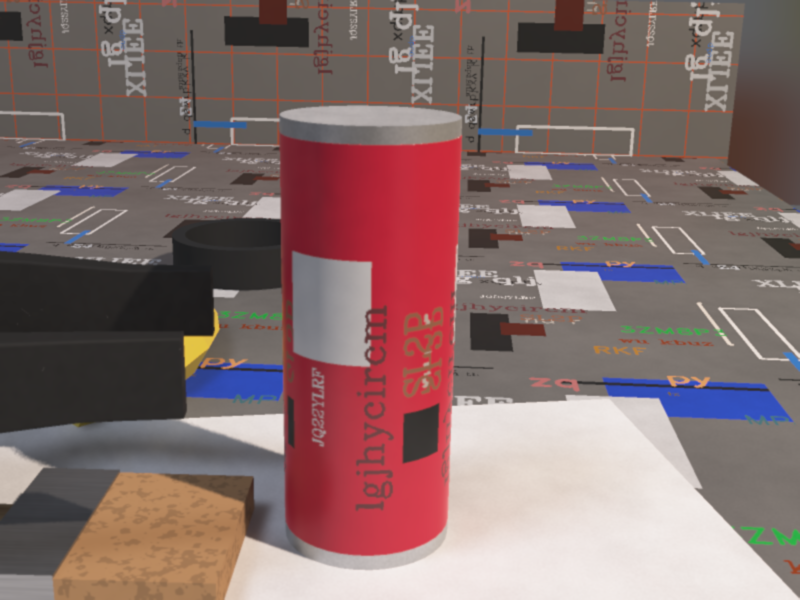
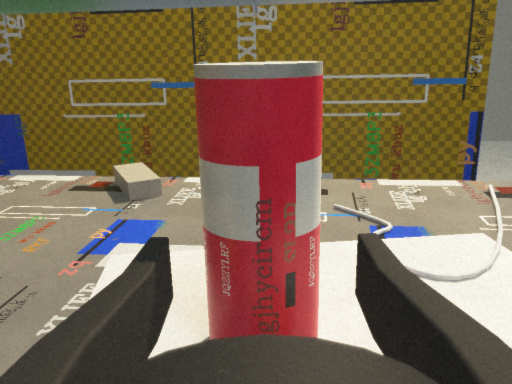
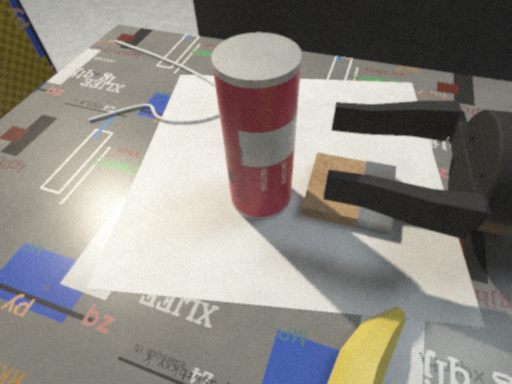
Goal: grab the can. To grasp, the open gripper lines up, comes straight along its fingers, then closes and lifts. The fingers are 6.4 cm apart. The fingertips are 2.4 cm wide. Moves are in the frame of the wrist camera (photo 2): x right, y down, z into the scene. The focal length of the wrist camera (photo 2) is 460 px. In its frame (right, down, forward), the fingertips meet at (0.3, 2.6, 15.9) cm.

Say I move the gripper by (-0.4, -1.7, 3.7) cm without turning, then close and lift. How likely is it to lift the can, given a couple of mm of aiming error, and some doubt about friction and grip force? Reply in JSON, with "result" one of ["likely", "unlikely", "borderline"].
{"result": "borderline"}
